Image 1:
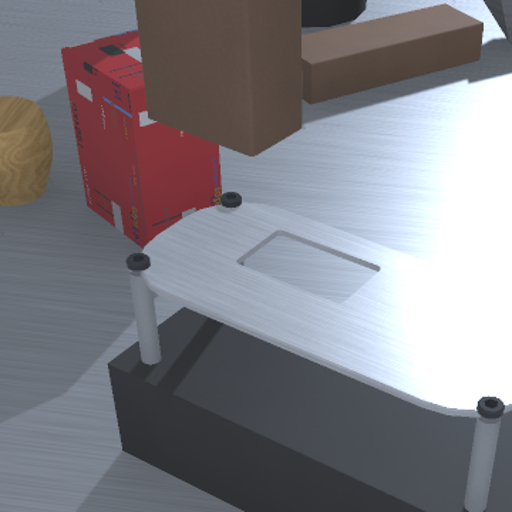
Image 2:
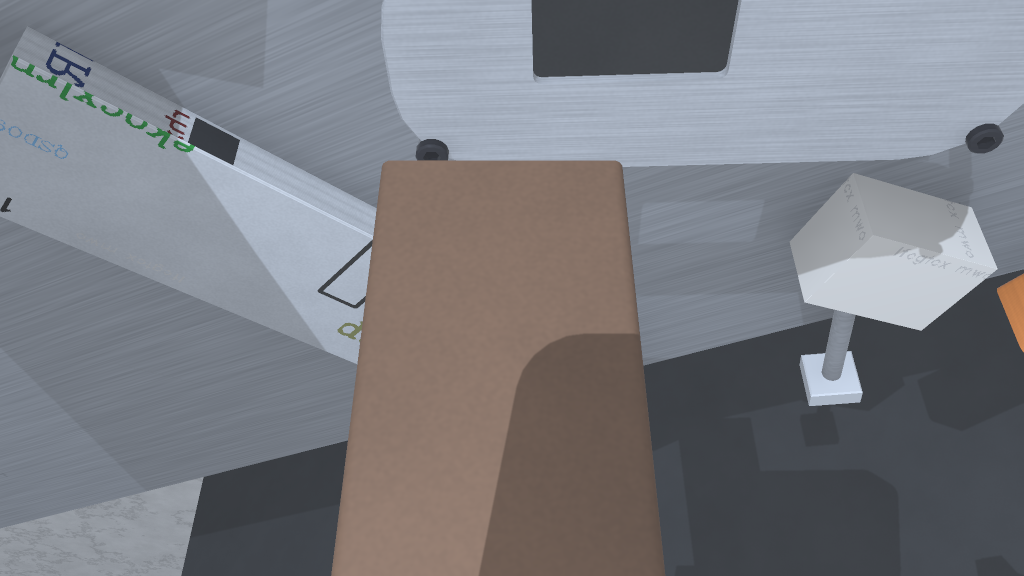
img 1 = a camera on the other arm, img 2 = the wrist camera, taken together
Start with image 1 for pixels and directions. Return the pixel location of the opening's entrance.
x=308, y=264
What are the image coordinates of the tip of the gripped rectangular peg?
x=225, y=122
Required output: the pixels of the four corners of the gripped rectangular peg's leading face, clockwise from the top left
x=145, y=117, x=200, y=90, x=304, y=126, x=252, y=157
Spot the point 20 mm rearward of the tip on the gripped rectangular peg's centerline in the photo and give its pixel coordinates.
x=219, y=33
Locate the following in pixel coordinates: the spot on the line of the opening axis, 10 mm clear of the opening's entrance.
x=308, y=228
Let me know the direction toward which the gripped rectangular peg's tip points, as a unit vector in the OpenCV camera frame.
[-0.05, 0.74, 0.67]
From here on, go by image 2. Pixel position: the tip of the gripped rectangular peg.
x=502, y=210
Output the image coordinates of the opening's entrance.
x=633, y=32
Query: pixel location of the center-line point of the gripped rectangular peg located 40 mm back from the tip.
x=500, y=483
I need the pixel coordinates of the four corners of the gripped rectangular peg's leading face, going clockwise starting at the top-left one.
x=380, y=160, x=623, y=160, x=611, y=255, x=395, y=255
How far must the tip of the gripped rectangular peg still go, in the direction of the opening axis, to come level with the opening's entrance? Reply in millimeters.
32.6 mm
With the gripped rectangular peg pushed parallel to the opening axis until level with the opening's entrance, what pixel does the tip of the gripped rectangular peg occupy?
x=503, y=57
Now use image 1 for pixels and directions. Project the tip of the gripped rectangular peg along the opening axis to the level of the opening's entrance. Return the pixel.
x=232, y=246
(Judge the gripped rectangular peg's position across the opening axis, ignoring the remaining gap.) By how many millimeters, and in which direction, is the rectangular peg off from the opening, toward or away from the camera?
8.8 mm away from the camera
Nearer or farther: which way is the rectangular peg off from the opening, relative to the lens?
Farther
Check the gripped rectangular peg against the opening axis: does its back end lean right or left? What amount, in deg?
0 degrees
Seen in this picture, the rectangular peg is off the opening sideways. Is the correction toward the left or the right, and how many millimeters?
Toward the right, 18.4 mm
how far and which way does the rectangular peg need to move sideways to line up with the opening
18.4 mm right
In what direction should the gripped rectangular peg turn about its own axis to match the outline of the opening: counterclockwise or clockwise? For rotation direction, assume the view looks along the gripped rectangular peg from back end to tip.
counterclockwise
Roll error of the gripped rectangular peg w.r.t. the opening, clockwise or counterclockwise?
clockwise
